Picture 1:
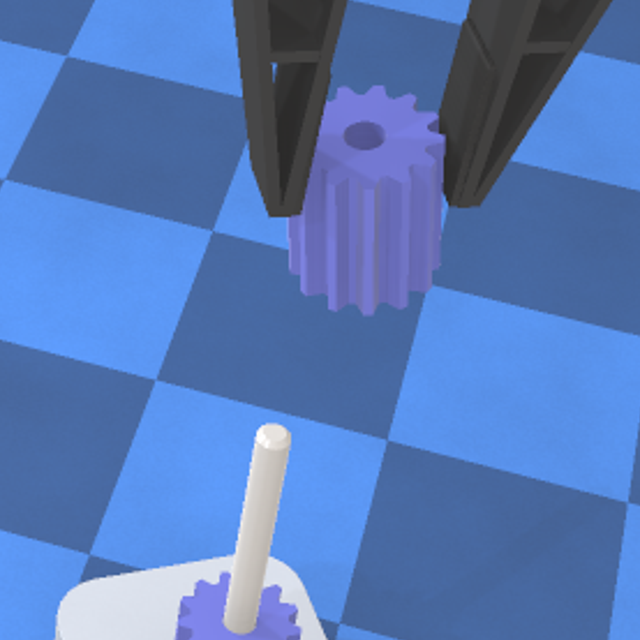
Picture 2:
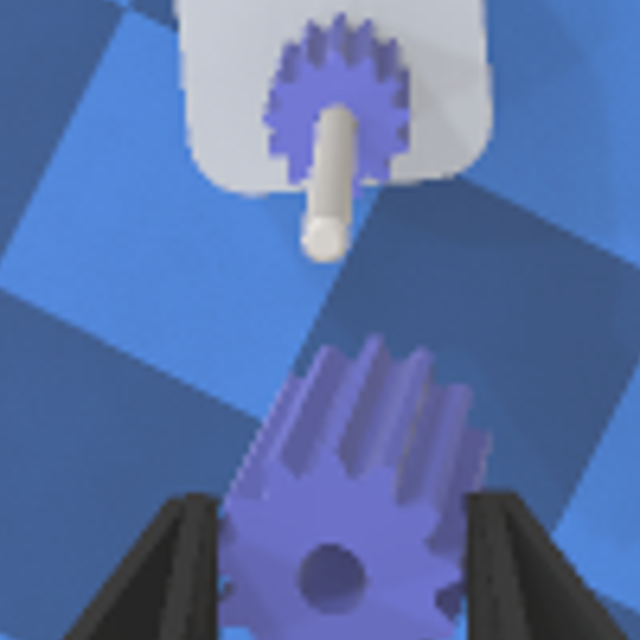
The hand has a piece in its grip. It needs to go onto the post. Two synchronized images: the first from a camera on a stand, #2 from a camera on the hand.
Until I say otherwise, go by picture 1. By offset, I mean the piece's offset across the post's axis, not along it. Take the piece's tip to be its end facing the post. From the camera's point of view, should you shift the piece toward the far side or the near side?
The far side
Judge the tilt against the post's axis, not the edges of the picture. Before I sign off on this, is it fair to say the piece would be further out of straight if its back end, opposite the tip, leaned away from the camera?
No
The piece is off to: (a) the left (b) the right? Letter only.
b
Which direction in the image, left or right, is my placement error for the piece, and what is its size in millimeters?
Right, 7.5 mm
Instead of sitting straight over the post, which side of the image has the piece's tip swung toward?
Right
